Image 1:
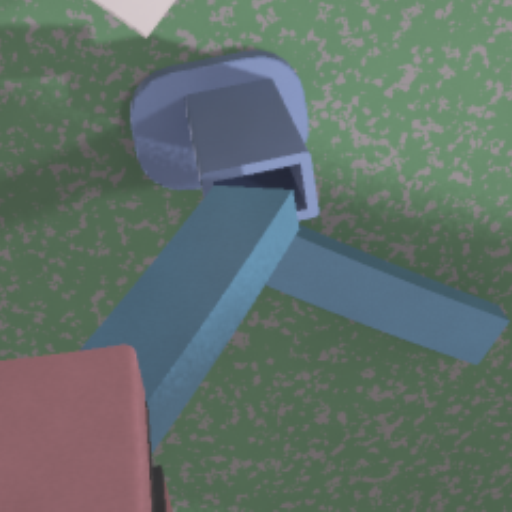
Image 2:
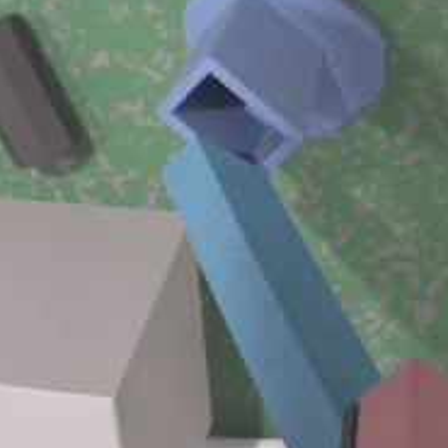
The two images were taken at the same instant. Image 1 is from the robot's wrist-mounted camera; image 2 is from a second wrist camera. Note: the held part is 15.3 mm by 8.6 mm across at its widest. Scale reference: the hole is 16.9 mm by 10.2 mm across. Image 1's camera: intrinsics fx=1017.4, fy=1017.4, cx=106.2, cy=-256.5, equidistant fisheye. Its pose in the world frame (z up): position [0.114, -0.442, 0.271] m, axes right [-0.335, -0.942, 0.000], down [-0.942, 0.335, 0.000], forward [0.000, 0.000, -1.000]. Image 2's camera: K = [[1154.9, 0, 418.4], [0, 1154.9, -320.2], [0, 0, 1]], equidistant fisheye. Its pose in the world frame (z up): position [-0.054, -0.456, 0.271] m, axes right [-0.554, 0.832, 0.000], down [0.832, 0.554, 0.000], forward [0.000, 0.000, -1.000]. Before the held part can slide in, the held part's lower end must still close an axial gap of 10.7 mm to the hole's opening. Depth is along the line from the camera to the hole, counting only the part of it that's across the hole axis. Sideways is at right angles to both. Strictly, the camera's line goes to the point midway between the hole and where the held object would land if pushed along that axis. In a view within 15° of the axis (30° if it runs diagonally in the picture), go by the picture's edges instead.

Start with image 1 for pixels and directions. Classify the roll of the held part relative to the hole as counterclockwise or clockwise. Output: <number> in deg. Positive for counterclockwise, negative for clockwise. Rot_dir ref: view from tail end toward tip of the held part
0
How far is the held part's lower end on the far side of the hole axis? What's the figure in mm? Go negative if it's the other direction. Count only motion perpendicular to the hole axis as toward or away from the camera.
-4
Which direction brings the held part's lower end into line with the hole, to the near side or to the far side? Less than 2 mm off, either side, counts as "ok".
Far side
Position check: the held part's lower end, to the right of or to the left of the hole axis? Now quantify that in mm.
1 mm left
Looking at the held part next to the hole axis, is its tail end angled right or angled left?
Left
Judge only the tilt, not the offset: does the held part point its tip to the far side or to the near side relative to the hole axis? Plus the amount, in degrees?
1° to the near side
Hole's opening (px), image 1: (260, 195)
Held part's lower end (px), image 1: (256, 206)
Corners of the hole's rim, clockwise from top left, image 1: (213, 181), (300, 163), (307, 209), (221, 227)
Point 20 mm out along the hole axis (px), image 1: (277, 243)
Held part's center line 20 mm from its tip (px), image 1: (211, 271)
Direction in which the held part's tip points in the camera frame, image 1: [0.48, -0.17, 0.86]
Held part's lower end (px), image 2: (213, 171)
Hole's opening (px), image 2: (228, 125)
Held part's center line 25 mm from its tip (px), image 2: (266, 278)
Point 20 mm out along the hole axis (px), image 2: (207, 173)
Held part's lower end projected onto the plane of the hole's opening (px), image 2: (224, 145)
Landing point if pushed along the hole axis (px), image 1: (248, 182)
